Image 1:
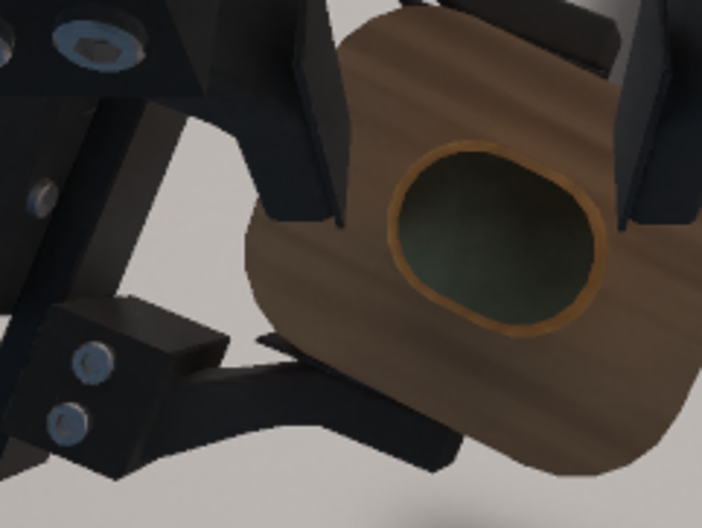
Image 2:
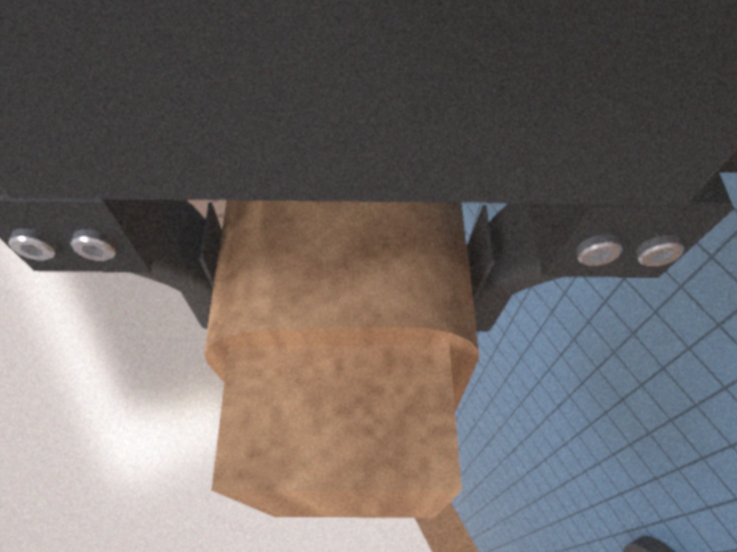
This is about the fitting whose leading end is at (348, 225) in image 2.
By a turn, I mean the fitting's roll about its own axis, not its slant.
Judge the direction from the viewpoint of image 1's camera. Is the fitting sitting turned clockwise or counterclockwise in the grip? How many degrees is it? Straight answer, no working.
4.5° clockwise
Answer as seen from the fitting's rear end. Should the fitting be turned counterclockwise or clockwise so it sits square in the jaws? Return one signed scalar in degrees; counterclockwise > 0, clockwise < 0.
-4.5
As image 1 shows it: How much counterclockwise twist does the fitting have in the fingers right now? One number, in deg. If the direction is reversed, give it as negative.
-4.5
